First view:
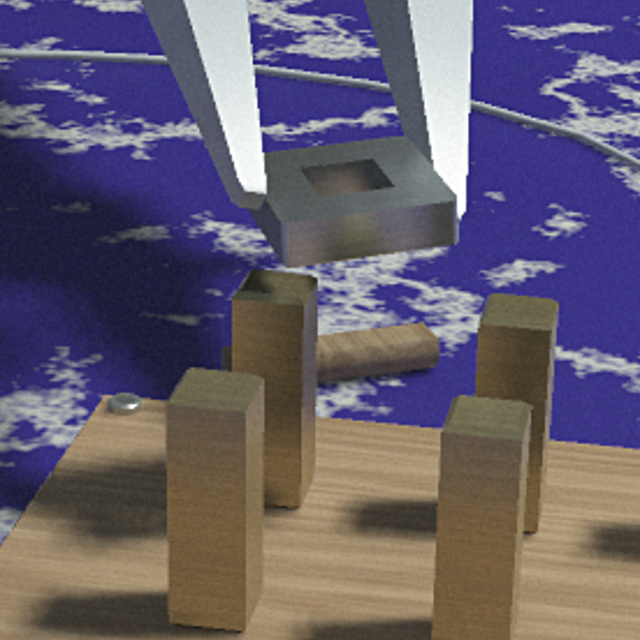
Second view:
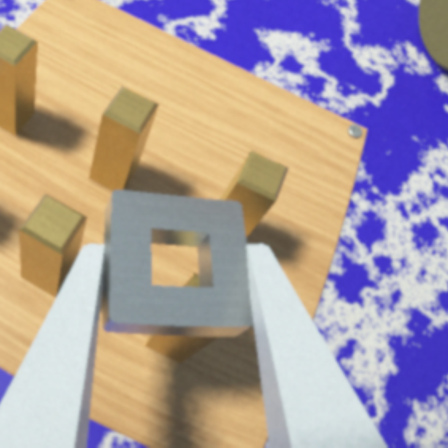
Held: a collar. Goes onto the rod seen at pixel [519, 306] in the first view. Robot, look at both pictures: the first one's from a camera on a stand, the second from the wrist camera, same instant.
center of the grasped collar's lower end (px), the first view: (348, 221)
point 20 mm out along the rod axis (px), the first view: (526, 190)
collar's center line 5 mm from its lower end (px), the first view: (347, 193)
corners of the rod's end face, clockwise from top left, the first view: (494, 292), (552, 298), (545, 321), (486, 315)
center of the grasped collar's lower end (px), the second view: (170, 271)
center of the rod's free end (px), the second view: (53, 221)
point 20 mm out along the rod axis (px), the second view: (57, 182)
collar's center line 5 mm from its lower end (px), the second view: (177, 262)
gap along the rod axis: 11 mm
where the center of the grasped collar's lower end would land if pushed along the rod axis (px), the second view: (160, 286)
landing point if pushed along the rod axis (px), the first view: (347, 285)
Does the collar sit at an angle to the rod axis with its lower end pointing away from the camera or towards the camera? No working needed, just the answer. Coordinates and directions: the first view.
away
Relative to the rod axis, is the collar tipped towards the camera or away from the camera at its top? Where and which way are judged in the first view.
towards
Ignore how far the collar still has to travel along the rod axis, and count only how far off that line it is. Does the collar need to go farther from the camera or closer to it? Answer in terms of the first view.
Closer to the camera, by 6 mm.
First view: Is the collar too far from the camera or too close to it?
Too far from the camera, by 6 mm.
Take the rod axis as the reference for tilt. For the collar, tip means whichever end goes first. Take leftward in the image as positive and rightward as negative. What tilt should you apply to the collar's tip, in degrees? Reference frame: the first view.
3.1°
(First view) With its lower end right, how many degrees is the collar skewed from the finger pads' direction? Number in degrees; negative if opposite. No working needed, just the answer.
14.8
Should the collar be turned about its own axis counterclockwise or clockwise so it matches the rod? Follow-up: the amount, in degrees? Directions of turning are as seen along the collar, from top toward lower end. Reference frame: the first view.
clockwise, 26.8°
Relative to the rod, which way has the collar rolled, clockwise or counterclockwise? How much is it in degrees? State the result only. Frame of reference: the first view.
counterclockwise, 26.8°
